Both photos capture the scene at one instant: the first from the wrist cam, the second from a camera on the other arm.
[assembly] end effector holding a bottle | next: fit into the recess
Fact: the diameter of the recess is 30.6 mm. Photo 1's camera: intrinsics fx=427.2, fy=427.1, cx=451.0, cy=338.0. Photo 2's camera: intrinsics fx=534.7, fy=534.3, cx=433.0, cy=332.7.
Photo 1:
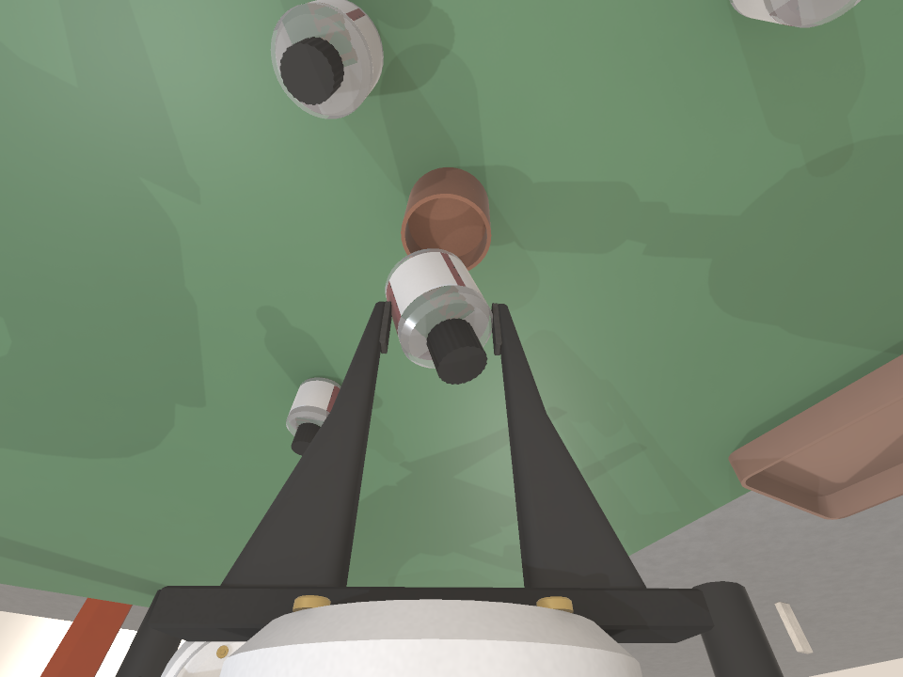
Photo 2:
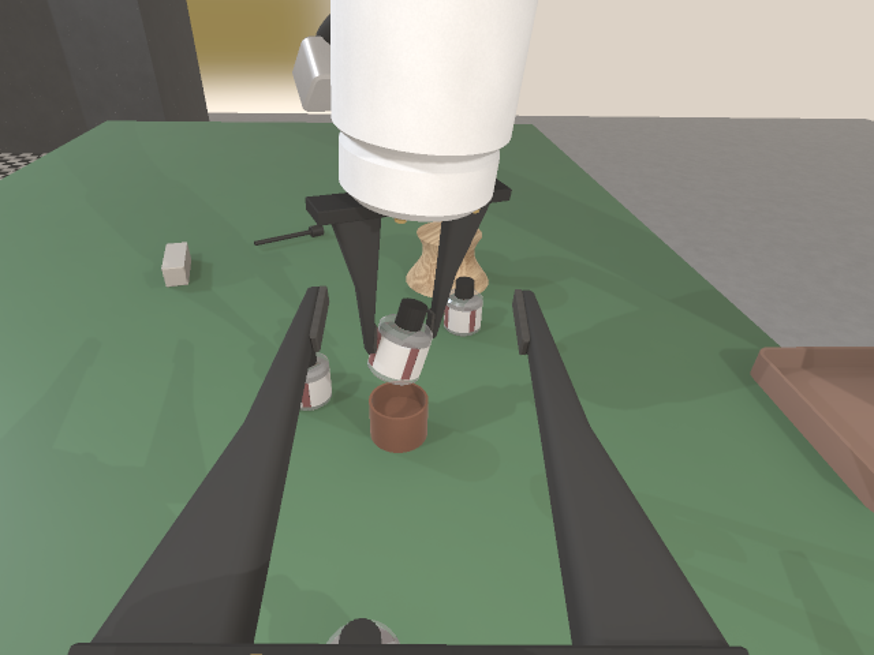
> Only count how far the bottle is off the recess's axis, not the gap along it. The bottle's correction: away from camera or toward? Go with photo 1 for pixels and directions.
Toward the camera.
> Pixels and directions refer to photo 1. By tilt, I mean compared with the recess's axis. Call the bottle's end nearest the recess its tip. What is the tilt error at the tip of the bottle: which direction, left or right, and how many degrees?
Left, 18°
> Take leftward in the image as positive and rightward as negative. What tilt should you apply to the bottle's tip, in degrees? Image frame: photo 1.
-18°
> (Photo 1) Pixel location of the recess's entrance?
(445, 237)
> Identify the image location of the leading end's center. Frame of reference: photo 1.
(425, 283)
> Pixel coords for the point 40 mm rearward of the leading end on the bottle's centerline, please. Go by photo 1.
(462, 364)
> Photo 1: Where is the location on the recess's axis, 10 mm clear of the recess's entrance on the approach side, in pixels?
(444, 251)
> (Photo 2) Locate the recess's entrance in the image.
(398, 399)
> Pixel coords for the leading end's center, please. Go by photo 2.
(392, 372)
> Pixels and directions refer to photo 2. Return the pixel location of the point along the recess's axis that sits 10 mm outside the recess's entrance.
(398, 385)
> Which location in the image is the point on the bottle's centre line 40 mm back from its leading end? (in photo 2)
(414, 305)
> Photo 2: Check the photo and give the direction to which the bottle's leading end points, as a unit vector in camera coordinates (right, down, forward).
[-0.31, 0.87, 0.39]
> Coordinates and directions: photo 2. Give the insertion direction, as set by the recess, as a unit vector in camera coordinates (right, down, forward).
[-0.03, 0.83, 0.55]
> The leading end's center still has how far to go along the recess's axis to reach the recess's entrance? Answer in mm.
24.2 mm
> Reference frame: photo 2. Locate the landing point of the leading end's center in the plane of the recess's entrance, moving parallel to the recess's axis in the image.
(393, 406)
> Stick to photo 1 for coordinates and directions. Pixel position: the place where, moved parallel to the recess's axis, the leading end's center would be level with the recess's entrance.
(430, 247)
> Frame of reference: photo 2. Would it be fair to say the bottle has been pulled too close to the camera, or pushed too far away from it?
pulled
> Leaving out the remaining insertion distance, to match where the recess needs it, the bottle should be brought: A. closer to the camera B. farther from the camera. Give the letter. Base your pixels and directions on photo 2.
B
